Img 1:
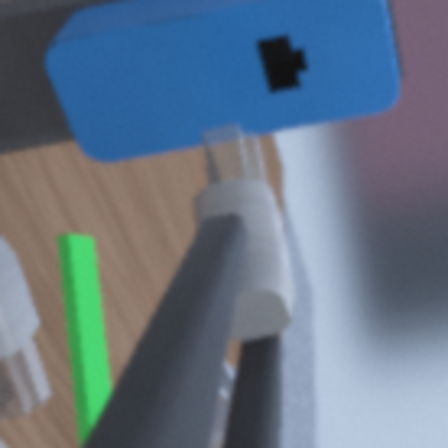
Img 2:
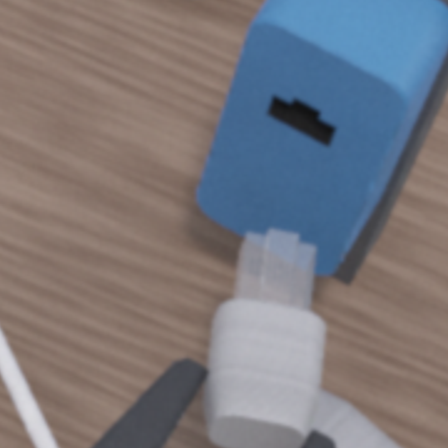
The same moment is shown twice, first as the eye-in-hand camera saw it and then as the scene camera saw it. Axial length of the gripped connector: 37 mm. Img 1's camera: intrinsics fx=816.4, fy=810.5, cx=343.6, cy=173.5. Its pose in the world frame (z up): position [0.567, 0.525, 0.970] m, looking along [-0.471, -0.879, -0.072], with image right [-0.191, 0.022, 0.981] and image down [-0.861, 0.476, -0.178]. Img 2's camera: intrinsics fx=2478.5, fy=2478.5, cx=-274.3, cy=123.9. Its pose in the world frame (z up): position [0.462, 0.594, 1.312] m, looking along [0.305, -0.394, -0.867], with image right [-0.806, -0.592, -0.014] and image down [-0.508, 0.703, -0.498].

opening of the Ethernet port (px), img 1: [278, 64]
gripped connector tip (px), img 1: [228, 146]
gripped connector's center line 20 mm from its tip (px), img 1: [240, 232]
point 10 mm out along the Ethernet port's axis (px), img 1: [276, 85]
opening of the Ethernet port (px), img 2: [301, 121]
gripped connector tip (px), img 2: [277, 248]
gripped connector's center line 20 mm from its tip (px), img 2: [266, 348]
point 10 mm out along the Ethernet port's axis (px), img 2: [273, 164]
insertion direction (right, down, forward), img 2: [0.56, -0.72, 0.41]
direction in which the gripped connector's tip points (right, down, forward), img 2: [0.22, -0.79, 0.57]
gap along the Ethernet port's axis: 17.7 mm
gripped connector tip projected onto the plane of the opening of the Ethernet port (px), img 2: [325, 171]
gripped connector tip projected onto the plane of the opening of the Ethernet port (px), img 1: [235, 104]

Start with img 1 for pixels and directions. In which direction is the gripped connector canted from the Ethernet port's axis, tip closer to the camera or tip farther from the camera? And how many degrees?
18° closer

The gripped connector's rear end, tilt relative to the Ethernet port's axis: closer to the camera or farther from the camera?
farther

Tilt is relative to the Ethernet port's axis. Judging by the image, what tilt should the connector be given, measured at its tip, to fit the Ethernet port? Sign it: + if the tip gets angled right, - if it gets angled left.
13°

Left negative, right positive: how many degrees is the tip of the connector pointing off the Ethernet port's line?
-13°

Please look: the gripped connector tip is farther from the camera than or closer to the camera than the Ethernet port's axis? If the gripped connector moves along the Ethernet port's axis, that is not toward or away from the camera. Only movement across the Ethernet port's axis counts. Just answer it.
farther

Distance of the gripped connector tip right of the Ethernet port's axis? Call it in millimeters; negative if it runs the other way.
-7.3

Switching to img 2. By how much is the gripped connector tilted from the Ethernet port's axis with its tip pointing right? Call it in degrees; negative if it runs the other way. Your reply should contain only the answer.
-20

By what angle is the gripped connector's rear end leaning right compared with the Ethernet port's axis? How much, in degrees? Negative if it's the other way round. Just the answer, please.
20
